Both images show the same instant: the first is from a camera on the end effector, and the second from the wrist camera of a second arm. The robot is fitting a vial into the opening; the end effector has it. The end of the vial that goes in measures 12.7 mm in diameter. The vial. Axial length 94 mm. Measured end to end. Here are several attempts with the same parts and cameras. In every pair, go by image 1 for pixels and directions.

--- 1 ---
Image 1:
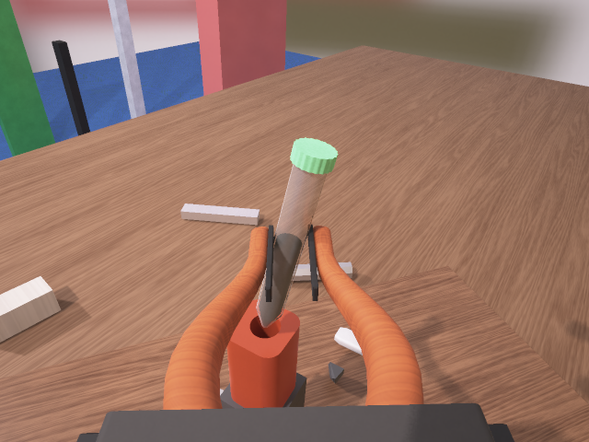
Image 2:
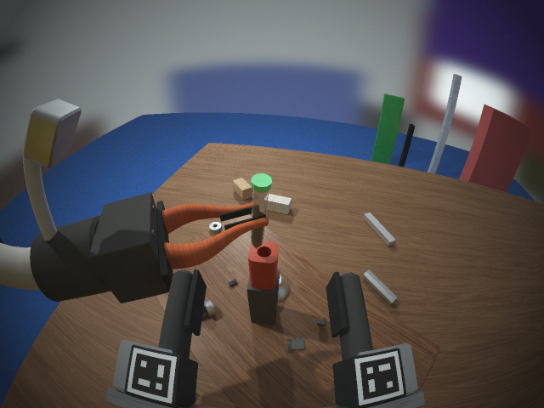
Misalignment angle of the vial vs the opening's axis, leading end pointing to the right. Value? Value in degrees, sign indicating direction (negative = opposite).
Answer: -11

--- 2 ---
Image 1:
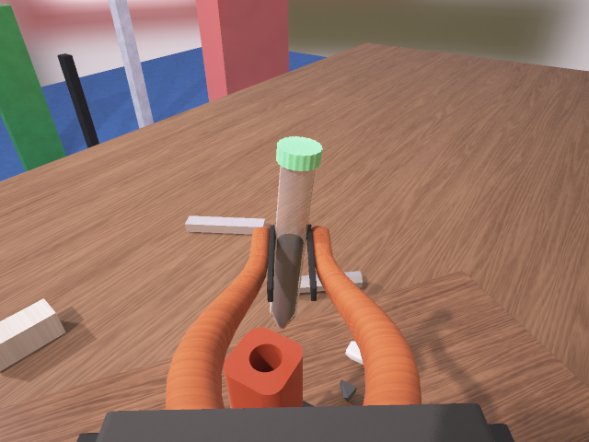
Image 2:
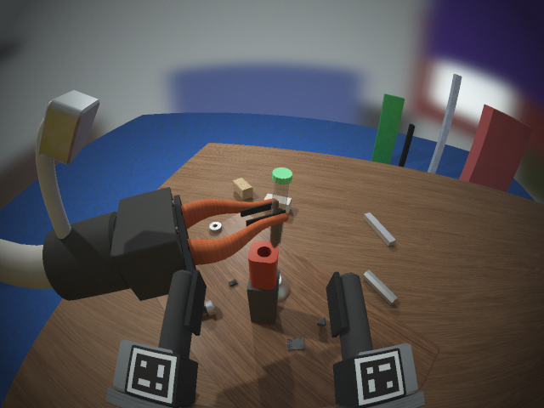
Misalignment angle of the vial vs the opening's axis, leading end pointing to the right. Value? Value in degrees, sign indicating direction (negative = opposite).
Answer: -5

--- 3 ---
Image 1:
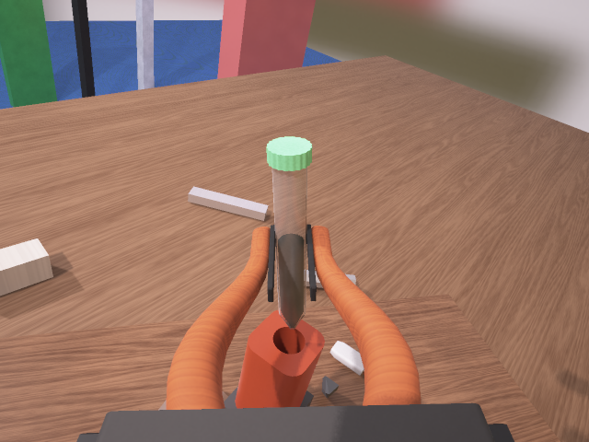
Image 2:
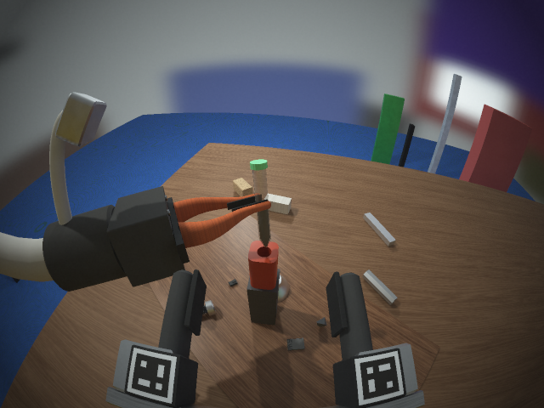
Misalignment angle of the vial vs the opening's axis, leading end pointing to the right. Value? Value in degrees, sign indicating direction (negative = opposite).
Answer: +12
